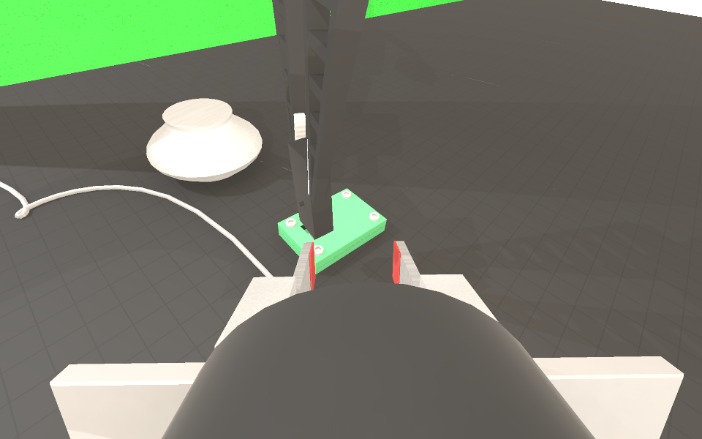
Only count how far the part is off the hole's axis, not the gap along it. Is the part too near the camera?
Yes

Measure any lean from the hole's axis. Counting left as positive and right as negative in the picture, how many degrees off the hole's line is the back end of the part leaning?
4°

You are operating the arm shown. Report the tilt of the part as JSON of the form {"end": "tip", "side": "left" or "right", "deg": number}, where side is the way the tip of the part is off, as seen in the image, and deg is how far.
{"end": "tip", "side": "right", "deg": 4}

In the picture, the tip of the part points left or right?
right

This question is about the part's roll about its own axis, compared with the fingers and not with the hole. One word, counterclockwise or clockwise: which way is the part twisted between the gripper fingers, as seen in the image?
counterclockwise

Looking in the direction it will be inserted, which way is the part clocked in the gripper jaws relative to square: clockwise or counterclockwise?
Counterclockwise

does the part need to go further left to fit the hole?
yes
